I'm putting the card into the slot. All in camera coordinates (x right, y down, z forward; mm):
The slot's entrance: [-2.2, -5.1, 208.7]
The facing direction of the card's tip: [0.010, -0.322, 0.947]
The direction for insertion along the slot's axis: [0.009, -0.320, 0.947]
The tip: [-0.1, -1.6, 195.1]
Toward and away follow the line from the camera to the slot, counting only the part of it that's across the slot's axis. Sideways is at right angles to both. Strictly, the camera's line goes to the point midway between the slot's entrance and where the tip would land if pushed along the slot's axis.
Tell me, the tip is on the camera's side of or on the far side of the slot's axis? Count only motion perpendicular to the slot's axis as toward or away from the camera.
Camera's side

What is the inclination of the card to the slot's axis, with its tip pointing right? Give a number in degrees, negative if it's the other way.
0

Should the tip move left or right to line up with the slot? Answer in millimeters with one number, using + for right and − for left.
-2.1
